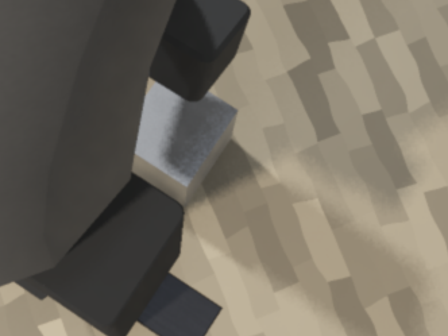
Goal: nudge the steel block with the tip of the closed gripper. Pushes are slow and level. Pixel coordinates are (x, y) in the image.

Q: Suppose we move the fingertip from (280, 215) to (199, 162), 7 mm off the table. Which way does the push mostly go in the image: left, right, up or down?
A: left

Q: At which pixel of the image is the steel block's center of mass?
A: (176, 139)

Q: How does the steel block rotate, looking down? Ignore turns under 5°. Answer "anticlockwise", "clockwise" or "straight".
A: straight
